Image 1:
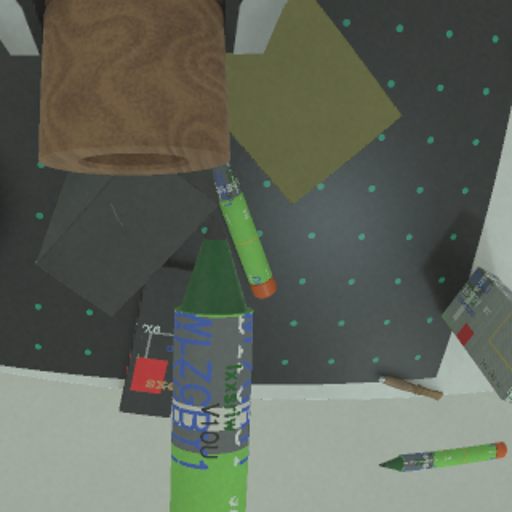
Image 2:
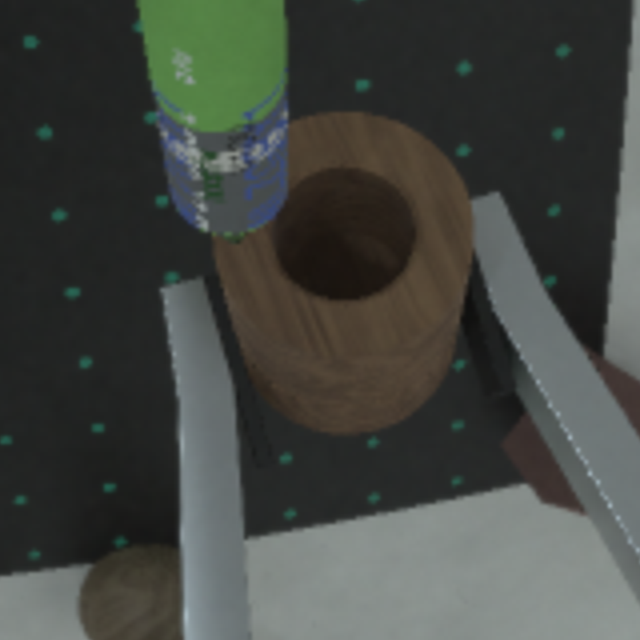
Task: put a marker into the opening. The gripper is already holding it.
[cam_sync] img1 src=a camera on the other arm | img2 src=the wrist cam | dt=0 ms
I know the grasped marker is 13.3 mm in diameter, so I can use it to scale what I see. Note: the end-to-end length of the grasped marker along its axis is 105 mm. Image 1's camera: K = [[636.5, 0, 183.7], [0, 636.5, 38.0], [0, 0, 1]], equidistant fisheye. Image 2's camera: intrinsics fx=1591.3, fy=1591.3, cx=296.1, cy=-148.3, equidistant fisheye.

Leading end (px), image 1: (215, 215)
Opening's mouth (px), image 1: (134, 162)
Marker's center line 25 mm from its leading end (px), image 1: (212, 358)
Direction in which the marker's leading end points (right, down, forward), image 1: [0.02, -0.96, 0.28]
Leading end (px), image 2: (234, 239)
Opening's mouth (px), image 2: (343, 230)
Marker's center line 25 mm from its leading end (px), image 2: (225, 144)
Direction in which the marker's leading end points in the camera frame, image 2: [0.01, 0.61, 0.79]
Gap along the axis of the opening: 10 mm
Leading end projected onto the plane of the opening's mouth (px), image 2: (240, 265)
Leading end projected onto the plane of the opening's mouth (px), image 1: (213, 160)

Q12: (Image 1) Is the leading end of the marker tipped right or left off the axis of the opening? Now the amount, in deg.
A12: 3° right

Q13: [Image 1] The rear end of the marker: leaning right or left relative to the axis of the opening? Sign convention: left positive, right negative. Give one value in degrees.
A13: +3

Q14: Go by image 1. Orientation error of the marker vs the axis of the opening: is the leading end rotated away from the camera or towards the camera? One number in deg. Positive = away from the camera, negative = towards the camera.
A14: -4

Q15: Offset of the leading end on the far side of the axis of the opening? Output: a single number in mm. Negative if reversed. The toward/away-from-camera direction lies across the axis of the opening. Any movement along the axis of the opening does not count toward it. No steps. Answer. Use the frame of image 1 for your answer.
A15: -1

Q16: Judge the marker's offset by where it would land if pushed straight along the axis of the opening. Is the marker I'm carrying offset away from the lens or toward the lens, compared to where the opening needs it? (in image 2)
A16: It's offset toward the lens.

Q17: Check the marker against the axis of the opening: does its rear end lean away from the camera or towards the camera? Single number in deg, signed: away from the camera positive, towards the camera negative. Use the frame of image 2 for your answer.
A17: +4

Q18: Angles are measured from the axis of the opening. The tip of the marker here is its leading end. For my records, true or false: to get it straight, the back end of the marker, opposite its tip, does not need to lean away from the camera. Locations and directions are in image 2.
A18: True
